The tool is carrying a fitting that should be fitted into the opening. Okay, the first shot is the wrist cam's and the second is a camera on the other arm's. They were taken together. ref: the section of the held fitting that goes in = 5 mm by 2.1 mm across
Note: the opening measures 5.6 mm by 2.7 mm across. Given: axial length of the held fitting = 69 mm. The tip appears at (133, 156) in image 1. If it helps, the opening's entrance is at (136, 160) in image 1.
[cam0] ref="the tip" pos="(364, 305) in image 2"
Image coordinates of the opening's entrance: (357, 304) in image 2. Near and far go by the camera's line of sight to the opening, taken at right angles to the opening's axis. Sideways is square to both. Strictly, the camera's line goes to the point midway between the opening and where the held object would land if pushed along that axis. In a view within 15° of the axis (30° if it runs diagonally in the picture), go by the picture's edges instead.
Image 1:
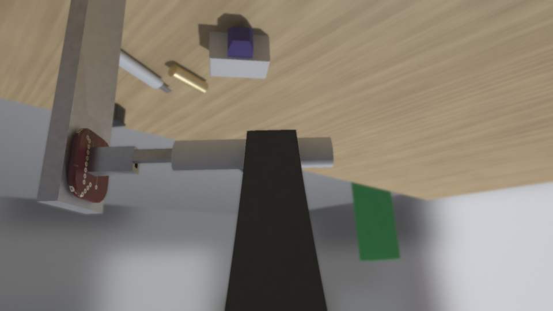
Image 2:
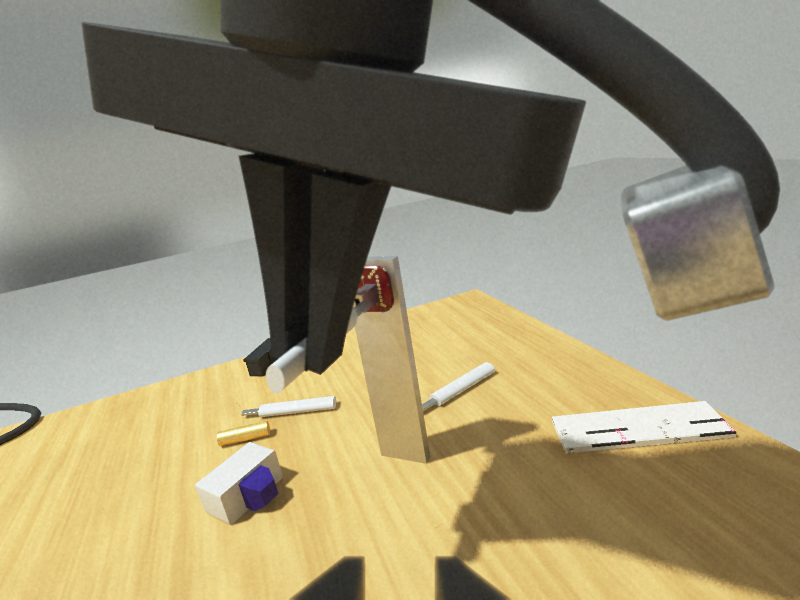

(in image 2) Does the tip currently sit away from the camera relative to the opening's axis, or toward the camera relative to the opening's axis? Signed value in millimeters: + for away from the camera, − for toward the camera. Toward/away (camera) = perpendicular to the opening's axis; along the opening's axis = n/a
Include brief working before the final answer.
Image 2: tip at (364, 305), opening at (357, 304)
Image 1: tip at (133, 156), opening at (136, 160)
Let g be the gap along the axis, d the offset away from image 2's camera, and s the offset downward in image 2
s ≈ 2.3 mm
In image 2 it looks -1.9 mm out along the axis: 0.62 g + 0.78 d - 0.01 s = -1.9
In image 1 it looks -0.8 mm out along the axis: 0.94 g + 0.33 d - 0.1 s = -0.8
Solving: g = 0.3 mm, d = -2.7 mm
Answer: -2.7
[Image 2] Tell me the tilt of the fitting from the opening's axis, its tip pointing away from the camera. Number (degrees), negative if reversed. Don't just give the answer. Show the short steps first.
If it were straight, the fitting would be seen about 38° from end-on
It's seen about 36° from end-on
Its tail end leans 38 - 36 = 2° toward the camera, so its tip points away from the camera
Answer: 2
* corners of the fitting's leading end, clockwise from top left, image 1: (134, 148), (136, 152), (133, 164), (131, 160)
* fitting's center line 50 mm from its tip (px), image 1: (277, 152)
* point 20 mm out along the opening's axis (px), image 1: (193, 158)
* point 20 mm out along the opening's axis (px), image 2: (335, 321)
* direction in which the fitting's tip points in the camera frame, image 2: [0.39, -0.36, 0.85]
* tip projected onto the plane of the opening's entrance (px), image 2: (364, 305)
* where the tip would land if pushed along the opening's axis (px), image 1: (133, 156)
